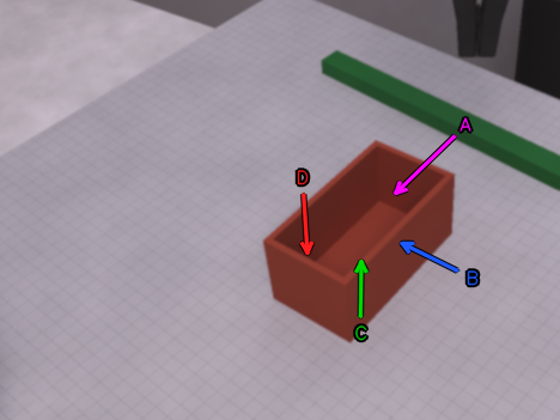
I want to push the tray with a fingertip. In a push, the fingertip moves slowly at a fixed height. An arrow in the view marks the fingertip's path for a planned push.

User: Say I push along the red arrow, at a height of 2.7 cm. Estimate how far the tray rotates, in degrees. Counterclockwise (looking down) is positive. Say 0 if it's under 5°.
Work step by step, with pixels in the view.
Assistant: The push goes from [303, 194] to [307, 252].
In the view, it goes mostly down.
The center of mass is at [363, 242]. Projected to the push's height, it's at [363, 234].
The push's line passes left of the center of mass.
Pushing down, left of the center of mass, turns it counterclockwise.
Answer: 23
